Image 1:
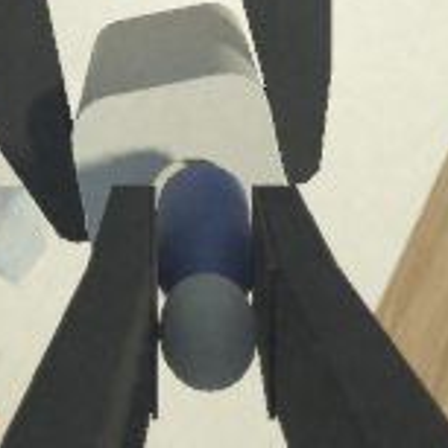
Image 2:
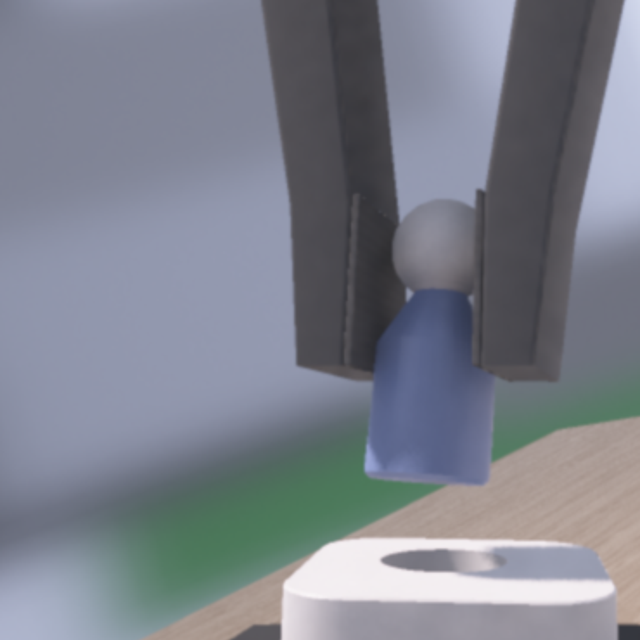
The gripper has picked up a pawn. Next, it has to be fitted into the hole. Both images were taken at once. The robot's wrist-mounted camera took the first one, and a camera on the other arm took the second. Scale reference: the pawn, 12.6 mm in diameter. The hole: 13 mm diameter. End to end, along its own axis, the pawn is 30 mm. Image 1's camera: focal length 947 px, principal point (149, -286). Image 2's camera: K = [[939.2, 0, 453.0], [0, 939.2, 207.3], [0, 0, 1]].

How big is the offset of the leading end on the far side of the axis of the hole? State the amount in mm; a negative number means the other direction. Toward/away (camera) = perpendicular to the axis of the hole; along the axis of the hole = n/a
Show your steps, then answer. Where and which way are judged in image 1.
Image 1: leading end at (203, 205), hole at (194, 203)
Image 2: leading end at (426, 481), hole at (443, 560)
Let g be the gap along the axis, d the offset away from image 1's camera, and s the offset to the right in image 1
s ≈ 1.3 mm
In image 1 it looks 0.3 mm out along the axis: 0.4 g + 0.92 d - 0.01 s = 0.3
In image 2 it looks 7.4 mm out along the axis: 0.98 g + 0.17 d + 0.03 s = 7.4
Solving: g = 8.1 mm, d = -3.2 mm
Answer: -3.2
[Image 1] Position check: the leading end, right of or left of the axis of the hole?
right
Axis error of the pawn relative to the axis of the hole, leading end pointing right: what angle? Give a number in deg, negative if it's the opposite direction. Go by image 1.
2
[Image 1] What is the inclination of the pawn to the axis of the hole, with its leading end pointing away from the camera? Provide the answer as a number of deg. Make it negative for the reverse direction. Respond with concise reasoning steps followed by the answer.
If it were straight, the pawn would be seen about 24° from end-on
It's seen about 32° from end-on
Its rear end leans 32 - 24 = 8° away from the camera, so its leading end points toward the camera
Answer: -8
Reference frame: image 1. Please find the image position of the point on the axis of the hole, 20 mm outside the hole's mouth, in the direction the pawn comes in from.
(199, 274)
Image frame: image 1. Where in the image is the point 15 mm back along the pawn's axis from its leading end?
(205, 277)
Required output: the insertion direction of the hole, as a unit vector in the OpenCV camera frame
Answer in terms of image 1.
[0.01, 0.07, 1.00]
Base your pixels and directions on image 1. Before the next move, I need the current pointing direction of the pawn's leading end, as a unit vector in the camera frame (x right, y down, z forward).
[0.04, -0.08, 1.00]
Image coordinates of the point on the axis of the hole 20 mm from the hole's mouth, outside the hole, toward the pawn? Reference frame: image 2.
(445, 361)
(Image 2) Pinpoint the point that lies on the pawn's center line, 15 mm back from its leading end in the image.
(437, 333)
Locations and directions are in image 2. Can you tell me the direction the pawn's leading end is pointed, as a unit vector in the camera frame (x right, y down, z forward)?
[-0.07, 0.95, -0.31]
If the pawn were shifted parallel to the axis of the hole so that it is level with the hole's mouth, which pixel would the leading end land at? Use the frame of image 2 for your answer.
(425, 565)
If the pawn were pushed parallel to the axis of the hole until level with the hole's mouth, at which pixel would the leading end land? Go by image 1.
(200, 180)
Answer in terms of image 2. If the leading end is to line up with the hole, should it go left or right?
right
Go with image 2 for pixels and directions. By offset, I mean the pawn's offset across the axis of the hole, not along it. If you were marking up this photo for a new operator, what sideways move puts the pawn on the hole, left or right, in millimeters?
Right, 1.8 mm
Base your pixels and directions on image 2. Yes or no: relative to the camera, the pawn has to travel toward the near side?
No
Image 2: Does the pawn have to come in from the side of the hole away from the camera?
No
